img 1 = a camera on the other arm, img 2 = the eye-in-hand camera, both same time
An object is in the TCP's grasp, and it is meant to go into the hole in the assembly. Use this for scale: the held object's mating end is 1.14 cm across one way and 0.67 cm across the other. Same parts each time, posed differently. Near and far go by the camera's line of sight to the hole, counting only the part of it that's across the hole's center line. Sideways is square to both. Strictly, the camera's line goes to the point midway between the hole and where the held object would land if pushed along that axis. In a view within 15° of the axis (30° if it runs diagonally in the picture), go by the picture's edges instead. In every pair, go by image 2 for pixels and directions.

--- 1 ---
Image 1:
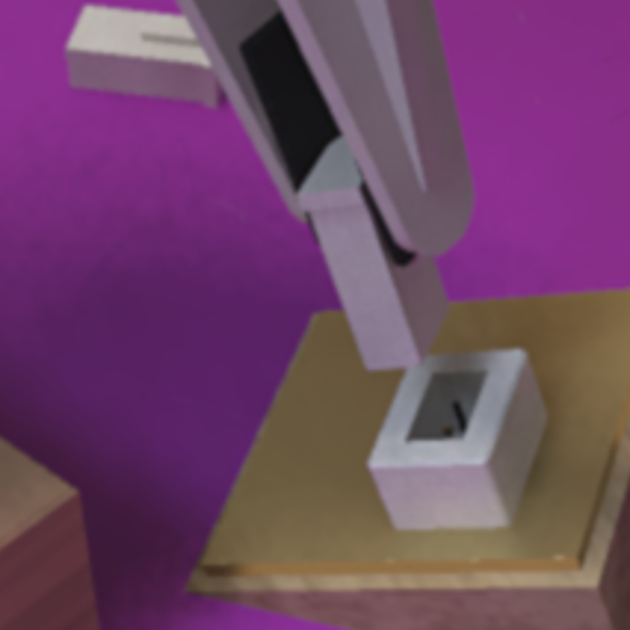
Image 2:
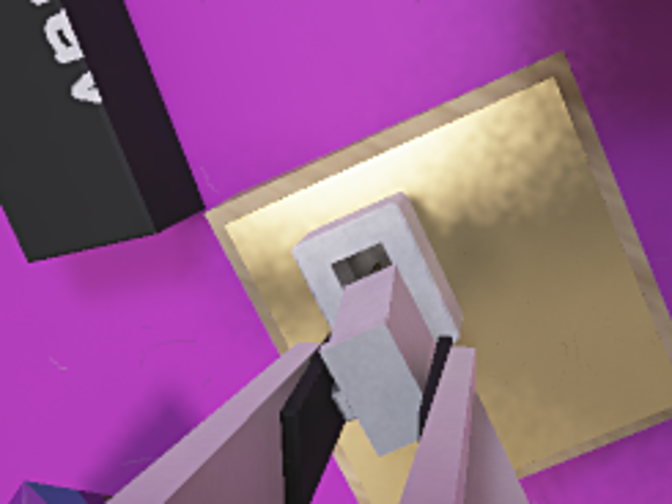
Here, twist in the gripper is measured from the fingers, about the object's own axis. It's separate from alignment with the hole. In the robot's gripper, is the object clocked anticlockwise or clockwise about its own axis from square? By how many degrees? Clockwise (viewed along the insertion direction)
Anticlockwise, 25.3 deg
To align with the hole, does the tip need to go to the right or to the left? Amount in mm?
Left, 3 mm
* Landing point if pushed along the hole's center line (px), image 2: x=399, y=299
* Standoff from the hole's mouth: 8 mm

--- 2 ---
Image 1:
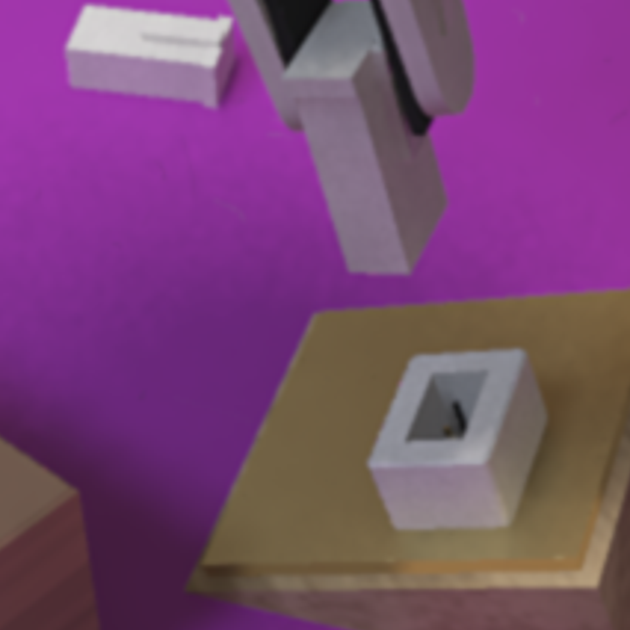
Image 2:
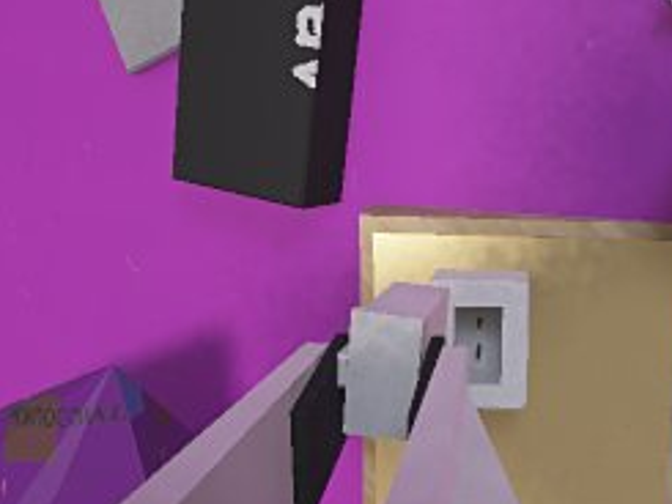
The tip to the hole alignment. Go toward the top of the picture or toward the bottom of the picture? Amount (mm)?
Down, 9 mm
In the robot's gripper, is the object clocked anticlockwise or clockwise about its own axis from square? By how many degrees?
Clockwise, 4.9 deg
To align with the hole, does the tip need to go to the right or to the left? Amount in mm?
Right, 6 mm
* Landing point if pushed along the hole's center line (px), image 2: x=436, y=287
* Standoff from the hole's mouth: 29 mm
